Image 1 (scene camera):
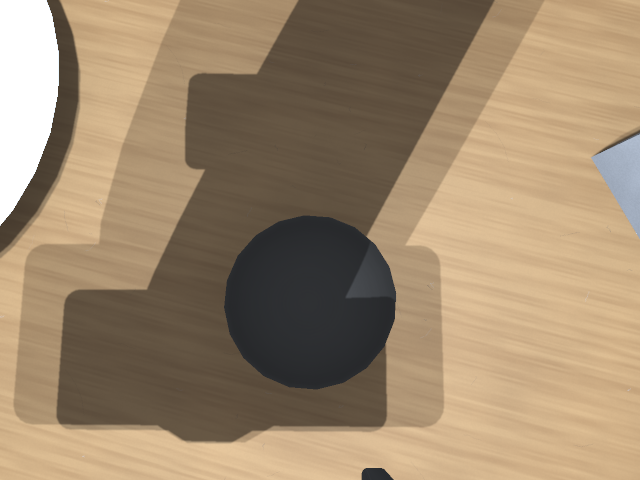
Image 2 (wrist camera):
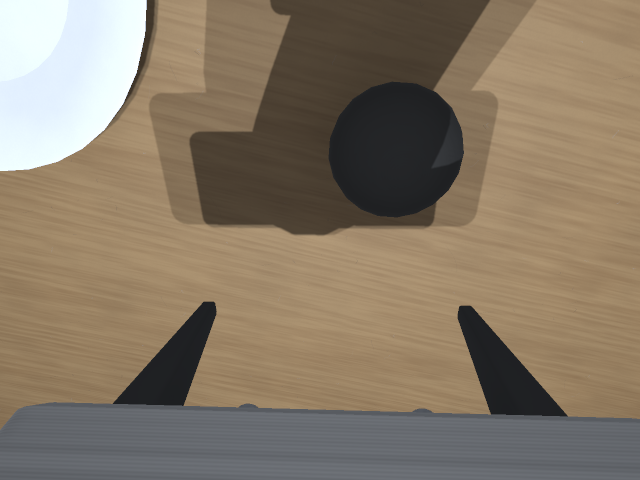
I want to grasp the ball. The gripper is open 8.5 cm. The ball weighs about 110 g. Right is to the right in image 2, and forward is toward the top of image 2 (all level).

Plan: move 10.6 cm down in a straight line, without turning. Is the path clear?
No.
